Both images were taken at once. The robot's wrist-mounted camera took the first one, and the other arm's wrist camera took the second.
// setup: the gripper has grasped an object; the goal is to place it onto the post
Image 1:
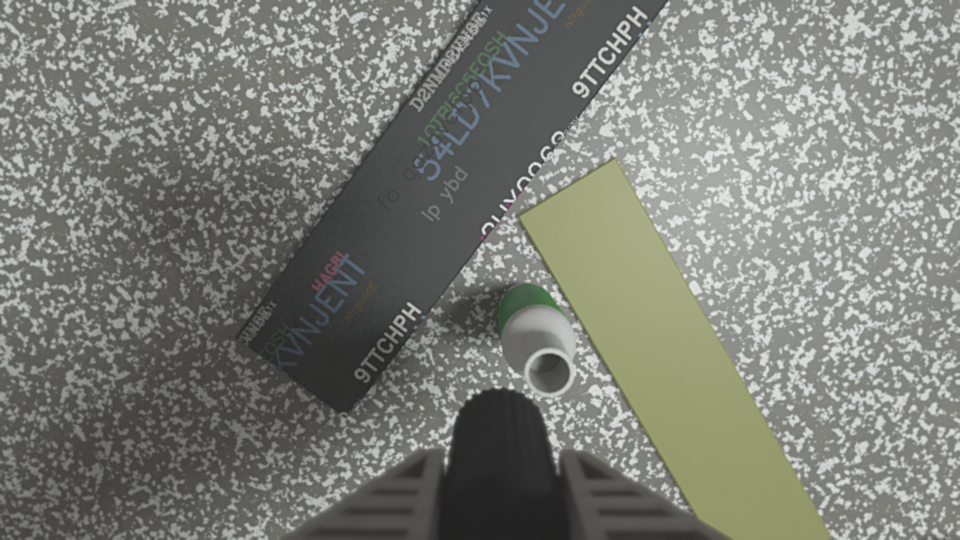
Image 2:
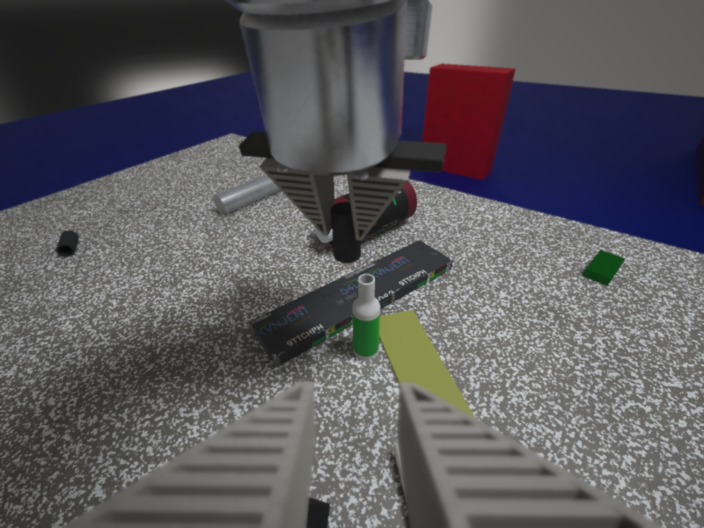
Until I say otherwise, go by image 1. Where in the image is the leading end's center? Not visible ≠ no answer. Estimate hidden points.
(499, 431)
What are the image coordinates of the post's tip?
(549, 373)
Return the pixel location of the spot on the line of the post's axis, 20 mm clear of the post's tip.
(562, 408)
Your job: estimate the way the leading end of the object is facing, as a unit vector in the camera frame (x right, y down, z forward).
[0.02, -0.11, 0.99]
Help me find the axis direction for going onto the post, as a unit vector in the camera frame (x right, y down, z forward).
[0.02, -0.12, 0.99]
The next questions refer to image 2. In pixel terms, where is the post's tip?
(366, 279)
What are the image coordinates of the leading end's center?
(347, 255)
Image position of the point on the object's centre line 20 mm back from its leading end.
(346, 225)
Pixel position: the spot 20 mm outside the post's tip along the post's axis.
(366, 252)
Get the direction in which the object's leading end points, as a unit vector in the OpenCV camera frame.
[0.04, 0.79, 0.61]
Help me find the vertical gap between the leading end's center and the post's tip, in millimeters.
19.4 mm
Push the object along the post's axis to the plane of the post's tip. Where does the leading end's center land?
(348, 280)
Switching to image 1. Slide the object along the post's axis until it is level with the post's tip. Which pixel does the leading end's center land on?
(497, 393)
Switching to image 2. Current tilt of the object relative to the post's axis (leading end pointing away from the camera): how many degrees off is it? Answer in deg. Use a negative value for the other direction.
0
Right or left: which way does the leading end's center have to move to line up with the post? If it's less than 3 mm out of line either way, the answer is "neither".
Right
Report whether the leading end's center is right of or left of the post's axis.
Left
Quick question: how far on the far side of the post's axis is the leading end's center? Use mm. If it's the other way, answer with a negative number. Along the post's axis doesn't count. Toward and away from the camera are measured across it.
-1.4
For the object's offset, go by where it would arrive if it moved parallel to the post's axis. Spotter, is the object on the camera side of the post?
Yes
